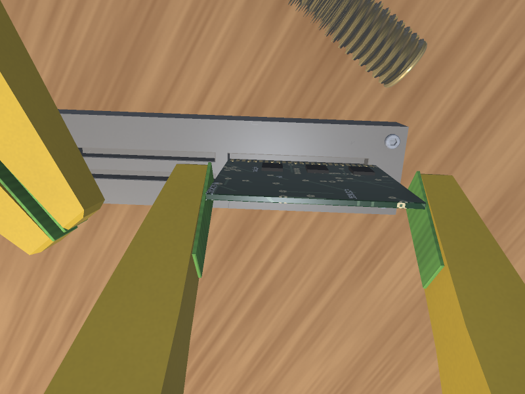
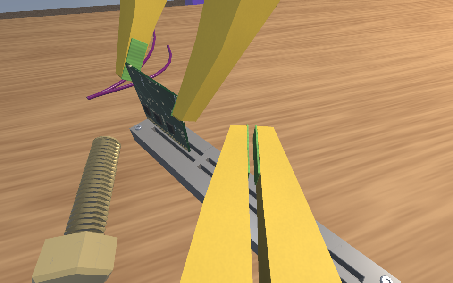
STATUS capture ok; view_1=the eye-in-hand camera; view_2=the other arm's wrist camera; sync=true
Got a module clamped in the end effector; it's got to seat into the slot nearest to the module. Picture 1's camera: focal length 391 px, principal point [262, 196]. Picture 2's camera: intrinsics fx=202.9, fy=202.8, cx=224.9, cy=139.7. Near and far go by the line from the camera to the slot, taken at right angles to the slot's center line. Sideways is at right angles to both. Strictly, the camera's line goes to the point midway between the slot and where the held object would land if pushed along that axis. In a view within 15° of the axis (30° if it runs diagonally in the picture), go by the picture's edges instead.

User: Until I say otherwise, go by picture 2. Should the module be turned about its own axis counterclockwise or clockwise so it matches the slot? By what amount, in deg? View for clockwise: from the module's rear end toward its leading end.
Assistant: 0 degrees
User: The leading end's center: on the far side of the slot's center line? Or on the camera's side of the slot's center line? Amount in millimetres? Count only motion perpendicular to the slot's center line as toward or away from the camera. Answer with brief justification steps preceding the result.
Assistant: Picture 2: leading end at [167, 133], slot at [171, 143]
Picture 1: leading end at [301, 164], slot at [298, 160]
Let g be the gap along the axis, d the offset away from picture 2's camera, and s the offset to the right in picture 2
s ≈ -1.2 mm
In picture 2 it looks 7.6 mm out along the axis: 0.7 g + 0.72 d = 7.6
In picture 1 it looks 0.8 mm across the axis (right is positive): 0.68 d - 0.74 s = 0.8
Solving: g = 11.0 mm, d = -0.1 mm
=> 0.1 mm to the camera's side
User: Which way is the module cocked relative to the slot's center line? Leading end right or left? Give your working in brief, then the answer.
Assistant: Leading end at [167, 133]
30 mm back along its center line: [157, 102]
If it were straight, that would be at [158, 101]
The difference has a component of 1.5 px left
At about 1.61 px/mm, that's 1.5 / 1.61 = 0.9 mm
Its rear end leans asin(0.9 / 30) = 2° that way, so its leading end points right
=> right
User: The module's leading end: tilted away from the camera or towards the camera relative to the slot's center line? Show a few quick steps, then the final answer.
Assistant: Leading end at [167, 133]
30 mm back along its center line: [157, 102]
If it were straight, that would be at [158, 101]
The difference has a component of 0.9 px towards the camera
At about 0.9 px/mm, that's 0.9 / 0.9 = 1.0 mm
Its rear end leans asin(1.0 / 30) = 2° that way, so its leading end points away from the camera
=> away
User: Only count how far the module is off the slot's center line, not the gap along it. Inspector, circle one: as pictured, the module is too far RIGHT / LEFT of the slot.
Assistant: Left
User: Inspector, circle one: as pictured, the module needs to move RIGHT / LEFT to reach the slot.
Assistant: Right
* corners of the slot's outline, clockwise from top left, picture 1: [228, 153], [368, 158], [367, 167], [228, 162]
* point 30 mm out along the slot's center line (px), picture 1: [304, 181]
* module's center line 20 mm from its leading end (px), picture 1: [305, 176]
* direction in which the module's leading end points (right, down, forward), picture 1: [0.03, -0.26, 0.96]
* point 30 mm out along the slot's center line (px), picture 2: [163, 113]
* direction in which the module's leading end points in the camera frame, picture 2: [0.01, 0.65, 0.76]
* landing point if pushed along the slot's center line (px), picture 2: [170, 143]
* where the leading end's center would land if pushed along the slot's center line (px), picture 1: [299, 157]
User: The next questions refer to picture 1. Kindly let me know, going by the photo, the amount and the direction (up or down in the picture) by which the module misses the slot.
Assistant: Up, 1.1 mm
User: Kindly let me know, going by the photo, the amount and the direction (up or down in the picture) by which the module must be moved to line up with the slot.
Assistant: Down, 1.1 mm
